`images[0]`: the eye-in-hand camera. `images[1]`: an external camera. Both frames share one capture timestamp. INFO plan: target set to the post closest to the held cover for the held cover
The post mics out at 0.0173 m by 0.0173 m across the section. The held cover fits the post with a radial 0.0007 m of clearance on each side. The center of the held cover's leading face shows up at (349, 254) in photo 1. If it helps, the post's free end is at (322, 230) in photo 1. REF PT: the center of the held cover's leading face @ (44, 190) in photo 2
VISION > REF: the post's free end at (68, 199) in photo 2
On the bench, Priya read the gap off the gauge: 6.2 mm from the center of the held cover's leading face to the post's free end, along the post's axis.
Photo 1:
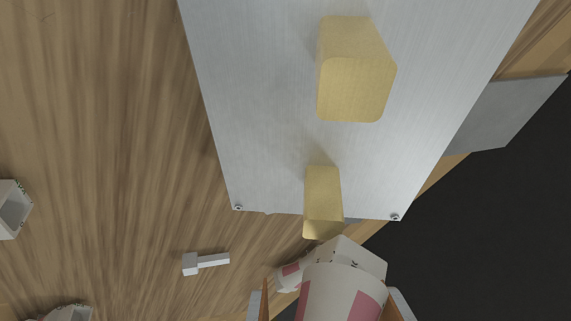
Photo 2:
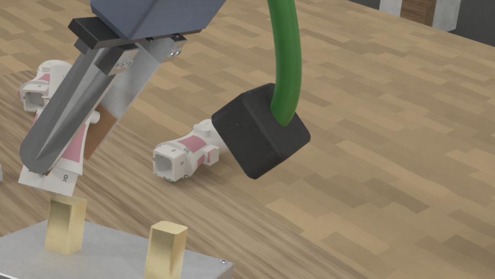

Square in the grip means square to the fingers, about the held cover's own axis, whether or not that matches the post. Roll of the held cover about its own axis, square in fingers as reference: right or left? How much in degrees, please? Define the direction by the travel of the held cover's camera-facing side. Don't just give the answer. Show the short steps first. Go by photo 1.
Across its leading end, its midline runs from (327, 240) to (372, 268)
Square in the fingers, that would run from (324, 244) to (376, 265)
So it's rolled about 24° right
Final answer: 24 degrees right
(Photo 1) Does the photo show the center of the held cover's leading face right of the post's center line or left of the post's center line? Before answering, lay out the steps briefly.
Leading end at (349, 254), post at (322, 230)
Gap along the axis ≈ 6.2 mm
Pushed straight on, it lands at (348, 241)
Its miss has a component of 24.8 px right
Scale that way ≈ 2.24 px/mm
Offset = 24.8 / 2.24 = 11.1 mm
Final answer: Right
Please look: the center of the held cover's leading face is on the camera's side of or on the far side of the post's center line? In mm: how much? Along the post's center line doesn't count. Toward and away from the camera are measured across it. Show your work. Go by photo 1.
Photo 1: leading end at (349, 254), post at (322, 230)
Photo 2: leading end at (44, 190), post at (68, 199)
Let g be the gap along the axis, d the offset away from photo 1's camera, and s the offset to the right in photo 1
s ≈ 11.1 mm
In photo 1 it looks 10.4 mm out along the axis: 0.88 g + 0.48 d - 0.03 s = 10.4
In photo 2 it looks -14.3 mm across the axis (right is positive): -0.93 d - 0.37 s = -14.3
Solving: g = 6.2 mm, d = 11.0 mm
Final answer: 11.0 mm to the far side
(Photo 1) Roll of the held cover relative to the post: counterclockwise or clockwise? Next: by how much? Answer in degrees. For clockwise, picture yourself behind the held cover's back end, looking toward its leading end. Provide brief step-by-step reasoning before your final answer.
Across its leading end, its midline runs from (327, 240) to (372, 268)
Matched to the post, that would run from (324, 244) to (376, 265)
So it's rolled about 22° clockwise
Final answer: 22 degrees clockwise
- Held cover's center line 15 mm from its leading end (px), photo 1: (340, 288)
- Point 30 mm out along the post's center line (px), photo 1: (325, 307)
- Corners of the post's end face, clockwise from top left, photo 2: (48, 198), (64, 193), (88, 199), (72, 205)
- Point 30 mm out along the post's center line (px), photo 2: (74, 151)
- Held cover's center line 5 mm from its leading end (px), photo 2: (47, 182)
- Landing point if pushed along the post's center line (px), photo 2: (43, 200)
